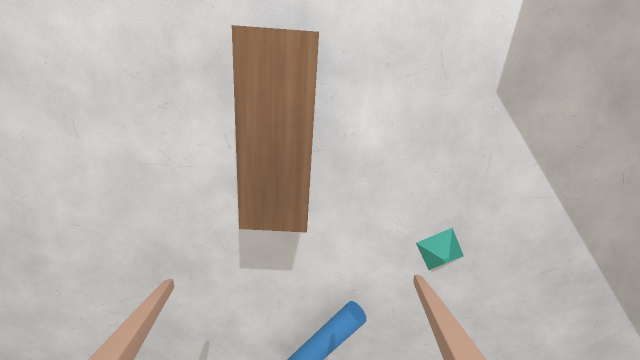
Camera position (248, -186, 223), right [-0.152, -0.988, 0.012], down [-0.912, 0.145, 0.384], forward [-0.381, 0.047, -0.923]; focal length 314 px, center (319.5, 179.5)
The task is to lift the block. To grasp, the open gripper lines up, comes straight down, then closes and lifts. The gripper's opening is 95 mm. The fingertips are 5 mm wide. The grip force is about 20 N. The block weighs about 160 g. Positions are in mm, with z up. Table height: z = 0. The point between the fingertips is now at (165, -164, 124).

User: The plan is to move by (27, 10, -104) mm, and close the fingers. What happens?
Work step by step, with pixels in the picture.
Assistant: Open fingertips: (210, 146) and (352, 144)
Their height above the table: 20 mm
Way in: clear.
The fingers overlap it by 35 mm from their tips.
Width at the pads: 42 mm
Once gripped, the pads press on it about 5° from head-on.
Weight: about 160 g
Center of mass: (279, 130), 12 mm horizontally from the middle of where it's gripped
The pads can hold that.
Answer: It's held firmly, and lifts cleanly.
